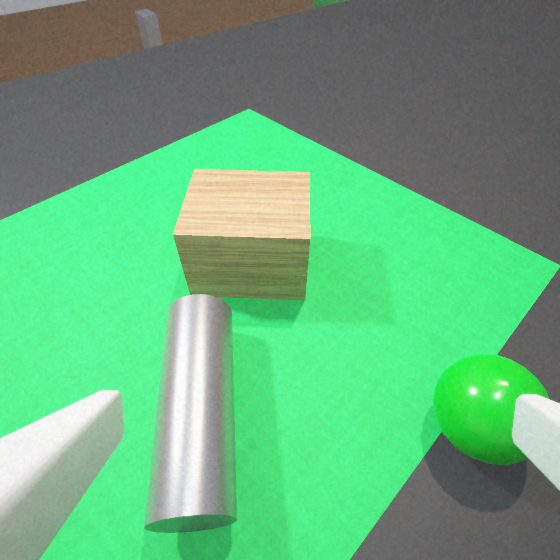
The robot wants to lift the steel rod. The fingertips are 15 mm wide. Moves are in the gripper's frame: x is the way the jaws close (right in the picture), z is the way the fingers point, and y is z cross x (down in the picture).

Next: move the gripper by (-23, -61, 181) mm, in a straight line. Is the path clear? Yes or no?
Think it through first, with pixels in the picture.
Path of the gripper's tip: (317, 415) to (265, 205)
Height above the table: 79 mm to 9 mm
After 174 mm, the body of the gripper hits the block at (306, 236).
Answer: No

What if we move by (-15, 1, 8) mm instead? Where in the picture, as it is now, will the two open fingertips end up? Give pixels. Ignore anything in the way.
(85, 404) and (448, 407)

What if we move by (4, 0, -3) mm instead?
(133, 419) and (535, 424)
